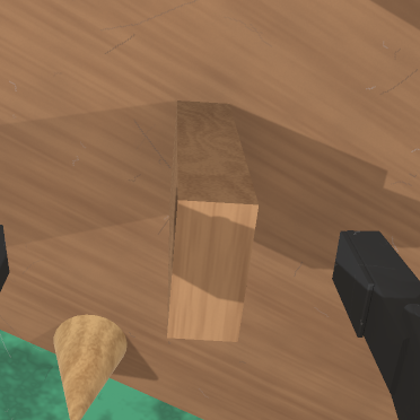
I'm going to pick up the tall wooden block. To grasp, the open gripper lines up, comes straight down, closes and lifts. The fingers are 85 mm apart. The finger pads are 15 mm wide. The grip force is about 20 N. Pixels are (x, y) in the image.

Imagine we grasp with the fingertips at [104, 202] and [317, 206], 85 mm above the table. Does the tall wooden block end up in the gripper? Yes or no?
Yes
